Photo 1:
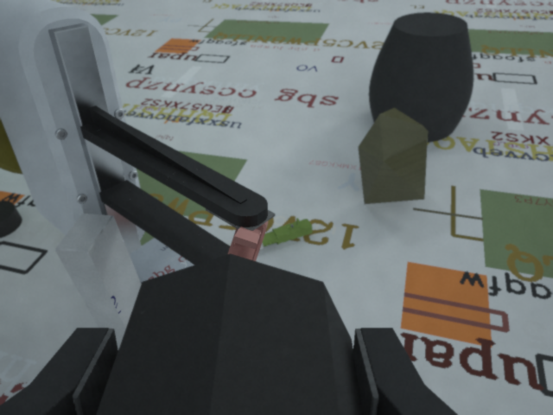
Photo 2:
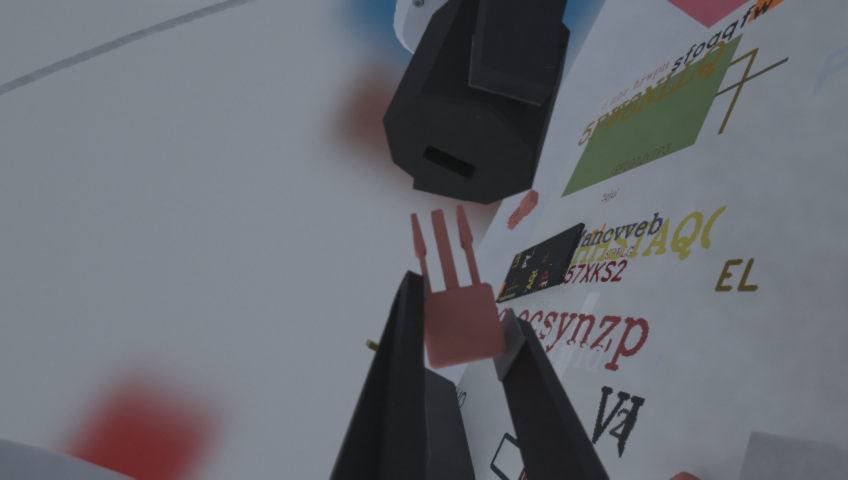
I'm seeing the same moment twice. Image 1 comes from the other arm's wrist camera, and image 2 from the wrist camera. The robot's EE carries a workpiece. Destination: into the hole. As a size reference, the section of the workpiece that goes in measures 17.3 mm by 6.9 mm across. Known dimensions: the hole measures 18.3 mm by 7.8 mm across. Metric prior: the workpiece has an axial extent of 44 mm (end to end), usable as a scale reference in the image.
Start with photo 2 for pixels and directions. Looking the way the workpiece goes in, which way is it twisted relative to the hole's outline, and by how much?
Counterclockwise, 18°
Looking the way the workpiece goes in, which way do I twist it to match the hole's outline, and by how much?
Clockwise, 18°
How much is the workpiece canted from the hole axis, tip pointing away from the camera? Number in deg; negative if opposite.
-5
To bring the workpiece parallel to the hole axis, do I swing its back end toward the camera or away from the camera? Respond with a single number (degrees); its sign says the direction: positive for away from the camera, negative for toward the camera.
-5
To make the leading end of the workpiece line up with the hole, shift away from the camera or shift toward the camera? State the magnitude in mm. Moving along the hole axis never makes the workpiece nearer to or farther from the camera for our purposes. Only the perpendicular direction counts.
6 mm away
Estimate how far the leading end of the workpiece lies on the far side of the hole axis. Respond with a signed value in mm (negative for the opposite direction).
-6
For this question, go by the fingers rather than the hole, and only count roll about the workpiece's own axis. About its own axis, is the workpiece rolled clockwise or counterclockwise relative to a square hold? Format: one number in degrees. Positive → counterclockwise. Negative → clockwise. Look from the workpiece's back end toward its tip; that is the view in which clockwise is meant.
+18
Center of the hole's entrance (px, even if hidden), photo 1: [255, 332]
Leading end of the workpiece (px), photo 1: [237, 265]
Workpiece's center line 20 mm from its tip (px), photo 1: [243, 251]
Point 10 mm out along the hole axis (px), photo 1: [256, 300]
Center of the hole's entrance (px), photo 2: [449, 162]
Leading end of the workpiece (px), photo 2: [436, 213]
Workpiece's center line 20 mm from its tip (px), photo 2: [450, 276]
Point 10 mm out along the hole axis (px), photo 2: [441, 186]
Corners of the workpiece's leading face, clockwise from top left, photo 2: [410, 214], [462, 204], [461, 212], [411, 222]
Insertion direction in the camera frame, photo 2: [0.31, -0.84, 0.45]
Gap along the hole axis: 23 mm
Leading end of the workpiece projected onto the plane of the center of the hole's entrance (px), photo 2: [458, 154]
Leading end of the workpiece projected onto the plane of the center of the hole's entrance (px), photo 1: [229, 334]
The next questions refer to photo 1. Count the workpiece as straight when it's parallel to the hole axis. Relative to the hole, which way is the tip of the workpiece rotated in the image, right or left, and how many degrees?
Left, 3 degrees
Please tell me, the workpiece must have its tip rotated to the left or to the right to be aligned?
To the right.
